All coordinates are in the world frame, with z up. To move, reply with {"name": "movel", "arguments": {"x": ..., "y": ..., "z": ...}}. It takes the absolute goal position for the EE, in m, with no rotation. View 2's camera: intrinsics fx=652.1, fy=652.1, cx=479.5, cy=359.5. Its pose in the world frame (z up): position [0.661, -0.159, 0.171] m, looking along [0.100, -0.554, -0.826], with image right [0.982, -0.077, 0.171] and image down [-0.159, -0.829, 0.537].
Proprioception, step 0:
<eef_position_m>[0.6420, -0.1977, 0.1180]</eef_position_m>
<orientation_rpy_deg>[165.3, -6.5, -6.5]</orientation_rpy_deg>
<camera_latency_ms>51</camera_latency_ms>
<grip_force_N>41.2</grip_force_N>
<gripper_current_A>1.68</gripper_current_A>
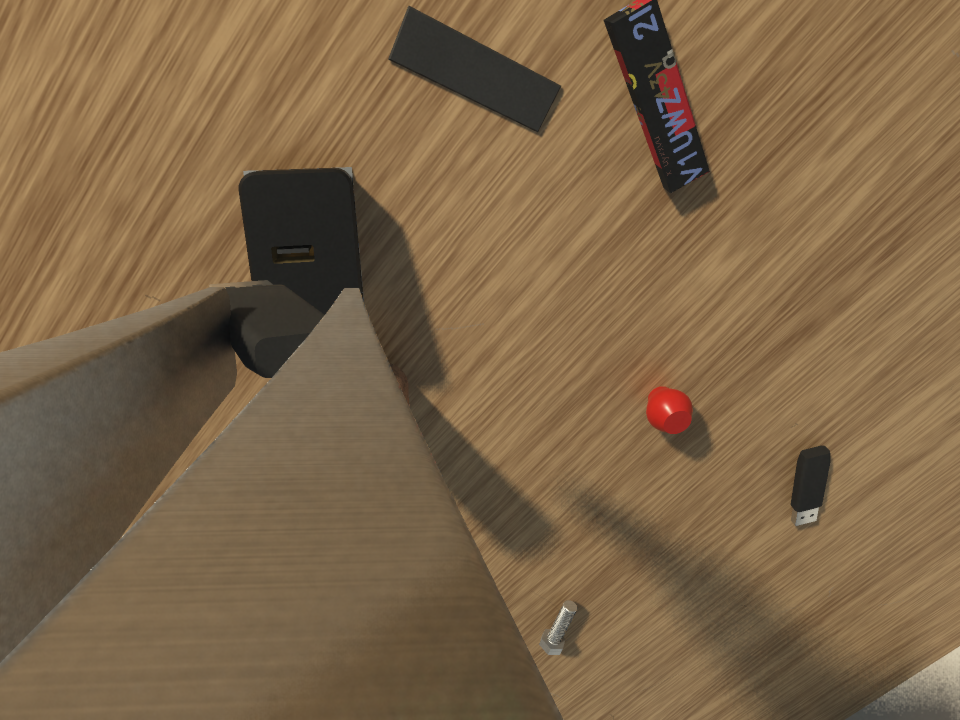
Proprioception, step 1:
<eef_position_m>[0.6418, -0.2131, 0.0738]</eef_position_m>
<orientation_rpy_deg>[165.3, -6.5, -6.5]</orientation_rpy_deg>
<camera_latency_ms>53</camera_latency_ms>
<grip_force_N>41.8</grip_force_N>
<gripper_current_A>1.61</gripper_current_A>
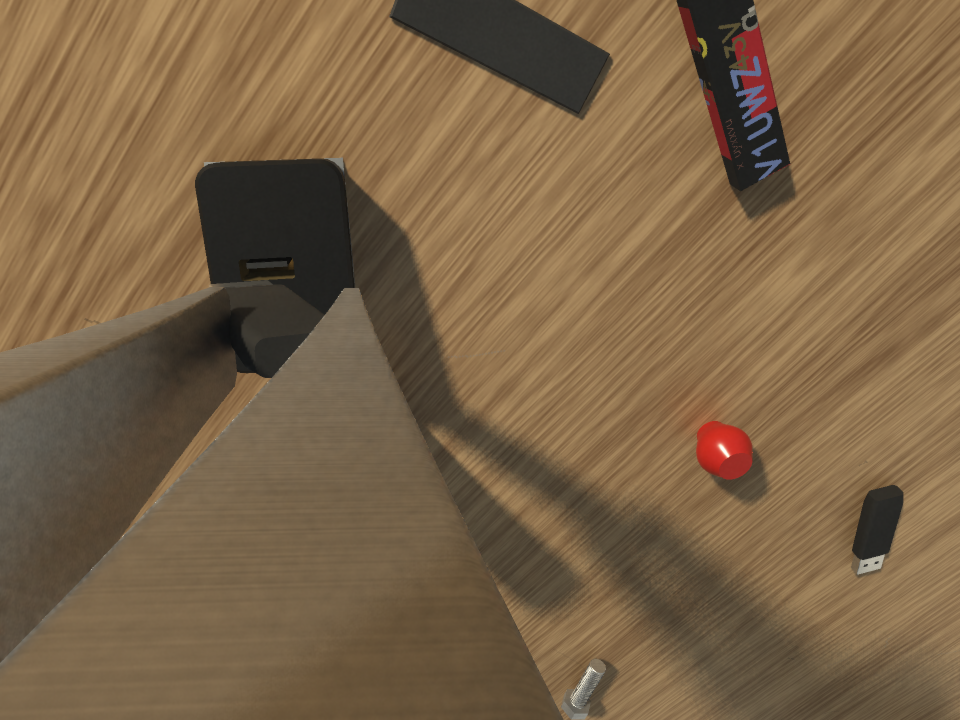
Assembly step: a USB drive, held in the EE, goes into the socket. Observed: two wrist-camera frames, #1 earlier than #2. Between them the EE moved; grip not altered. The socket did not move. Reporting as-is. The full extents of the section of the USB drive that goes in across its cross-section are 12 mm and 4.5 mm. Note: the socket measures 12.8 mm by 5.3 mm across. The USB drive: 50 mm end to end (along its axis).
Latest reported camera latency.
53 ms
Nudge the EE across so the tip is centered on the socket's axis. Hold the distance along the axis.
{"name": "movel", "arguments": {"x": 0.6446, "y": -0.2124, "z": 0.0735}}
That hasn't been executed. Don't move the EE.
{"name": "movel", "arguments": {"x": 0.6418, "y": -0.2131, "z": 0.0738}}
